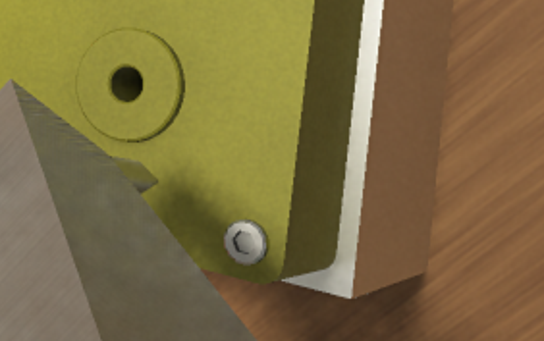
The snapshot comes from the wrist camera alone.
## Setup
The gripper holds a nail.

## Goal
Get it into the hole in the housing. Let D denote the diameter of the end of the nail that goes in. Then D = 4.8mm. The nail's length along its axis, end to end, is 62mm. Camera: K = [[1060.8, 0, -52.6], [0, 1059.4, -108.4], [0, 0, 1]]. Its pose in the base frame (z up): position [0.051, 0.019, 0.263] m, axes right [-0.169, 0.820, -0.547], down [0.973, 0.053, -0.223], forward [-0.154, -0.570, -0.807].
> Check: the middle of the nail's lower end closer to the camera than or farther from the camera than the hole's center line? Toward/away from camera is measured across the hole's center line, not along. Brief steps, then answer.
Tip at (156,181), hole at (125,83)
Gap along the axis ≈ 14.4 mm
Pushed straight in, it lands at (192,181)
Its miss has a component of 72.9 px closer to the camera
Scale that way ≈ 6.03 px/mm
Offset = 72.9 / 6.03 = 12.1 mm
Answer: Closer
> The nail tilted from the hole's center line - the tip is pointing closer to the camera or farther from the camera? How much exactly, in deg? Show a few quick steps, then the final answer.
If it were straight, the nail would be seen about 22° from end-on
It's seen about 25° from end-on
Its back end leans 25 - 22 = 3° farther from the camera, so its tip points closer to the camera
Answer: 3° closer
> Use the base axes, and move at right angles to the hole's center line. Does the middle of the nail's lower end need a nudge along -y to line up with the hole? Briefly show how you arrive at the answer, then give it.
Move down in the image ≈ -13.8 mm, along [1.00, 0.08, 0.00]
Move farther from the camera ≈ 12.1 mm, along [0.08, -1.00, 0.00]
y: -13.8 × 0.08 + 12.1 × -1.0 = -13.2 mm
Answer: Yes
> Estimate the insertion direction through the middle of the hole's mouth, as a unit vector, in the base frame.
[0.00, 0.00, -1.00]
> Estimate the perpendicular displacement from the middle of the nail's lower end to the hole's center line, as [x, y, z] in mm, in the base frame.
[-12.8, -13.2, 0.0]
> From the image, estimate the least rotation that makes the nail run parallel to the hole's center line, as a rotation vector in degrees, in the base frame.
[-3, 2, 0]
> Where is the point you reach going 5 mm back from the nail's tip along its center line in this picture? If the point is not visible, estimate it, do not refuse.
(140,178)
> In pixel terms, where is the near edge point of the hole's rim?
(142,85)
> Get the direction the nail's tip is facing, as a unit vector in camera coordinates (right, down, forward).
[0.59, 0.27, 0.77]
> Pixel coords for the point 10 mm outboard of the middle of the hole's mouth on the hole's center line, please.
(98,78)
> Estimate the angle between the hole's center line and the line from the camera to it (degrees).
24
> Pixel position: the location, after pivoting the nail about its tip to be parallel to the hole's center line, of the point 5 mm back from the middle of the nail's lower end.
(141,180)
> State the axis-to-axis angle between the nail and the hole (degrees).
4
